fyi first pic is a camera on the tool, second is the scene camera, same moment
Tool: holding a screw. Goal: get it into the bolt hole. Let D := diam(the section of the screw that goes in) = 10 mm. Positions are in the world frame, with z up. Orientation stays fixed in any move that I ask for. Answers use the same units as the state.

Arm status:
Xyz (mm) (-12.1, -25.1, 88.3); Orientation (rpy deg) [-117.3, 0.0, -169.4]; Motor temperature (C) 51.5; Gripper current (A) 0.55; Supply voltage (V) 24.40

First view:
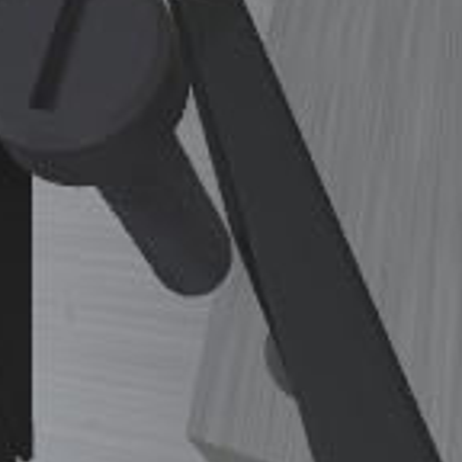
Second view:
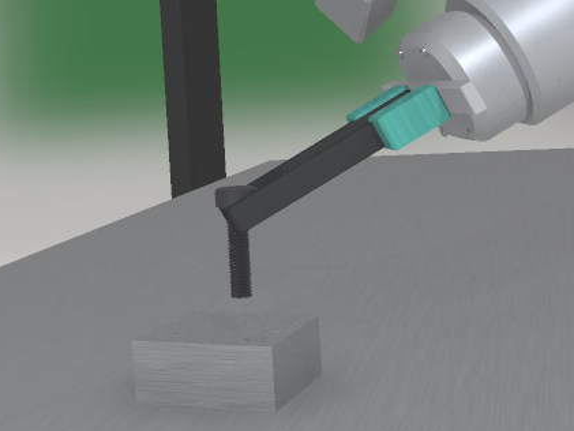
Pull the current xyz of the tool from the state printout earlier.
(-12.1, -25.1, 88.3)
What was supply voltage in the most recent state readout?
24.40 V
